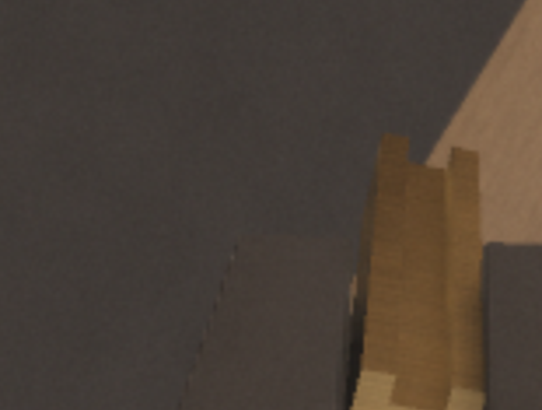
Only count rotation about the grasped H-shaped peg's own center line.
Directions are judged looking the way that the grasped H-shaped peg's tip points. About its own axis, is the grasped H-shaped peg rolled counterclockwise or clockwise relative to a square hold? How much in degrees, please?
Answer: 10.7° clockwise
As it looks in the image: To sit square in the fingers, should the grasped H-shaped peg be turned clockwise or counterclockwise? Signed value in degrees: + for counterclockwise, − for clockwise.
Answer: 10.7
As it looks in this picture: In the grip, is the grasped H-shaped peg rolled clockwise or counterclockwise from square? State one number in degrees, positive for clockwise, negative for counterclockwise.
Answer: 10.7
